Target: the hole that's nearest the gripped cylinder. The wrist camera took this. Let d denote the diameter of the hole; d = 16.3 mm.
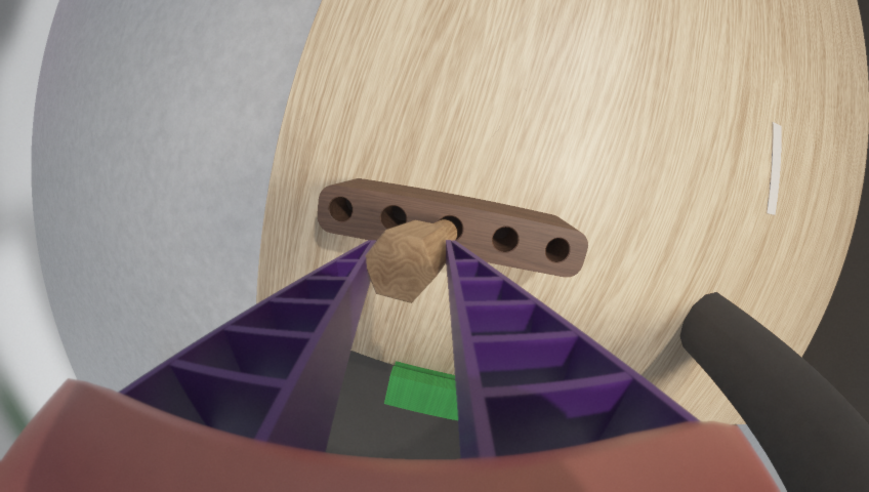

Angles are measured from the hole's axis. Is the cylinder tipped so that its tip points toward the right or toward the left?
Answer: Its tip points toward the right.
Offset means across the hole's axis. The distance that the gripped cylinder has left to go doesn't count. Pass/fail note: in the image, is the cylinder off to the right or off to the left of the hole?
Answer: Off to the left
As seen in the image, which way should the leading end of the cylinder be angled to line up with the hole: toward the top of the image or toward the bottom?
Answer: top
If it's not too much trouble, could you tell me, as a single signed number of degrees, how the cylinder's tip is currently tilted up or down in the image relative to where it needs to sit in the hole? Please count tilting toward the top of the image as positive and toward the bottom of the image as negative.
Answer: -6.5°
